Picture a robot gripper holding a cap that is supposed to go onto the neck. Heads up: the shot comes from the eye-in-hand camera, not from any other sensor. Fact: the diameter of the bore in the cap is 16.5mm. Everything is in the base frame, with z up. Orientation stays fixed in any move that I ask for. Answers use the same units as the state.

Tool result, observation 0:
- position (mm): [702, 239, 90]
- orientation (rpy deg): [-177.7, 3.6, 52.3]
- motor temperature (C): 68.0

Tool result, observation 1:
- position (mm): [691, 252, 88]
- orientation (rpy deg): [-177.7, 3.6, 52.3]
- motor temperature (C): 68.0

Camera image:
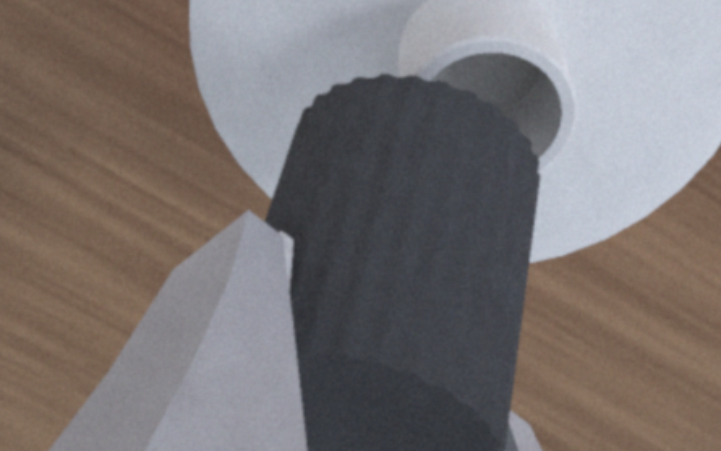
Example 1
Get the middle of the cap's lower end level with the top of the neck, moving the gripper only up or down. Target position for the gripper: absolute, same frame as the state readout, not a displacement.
[691, 252, 83]
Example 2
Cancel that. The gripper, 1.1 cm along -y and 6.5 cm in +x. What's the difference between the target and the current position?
[65, -11, 0]
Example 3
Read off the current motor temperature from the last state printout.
68.0 C
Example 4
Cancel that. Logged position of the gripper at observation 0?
[702, 239, 90]
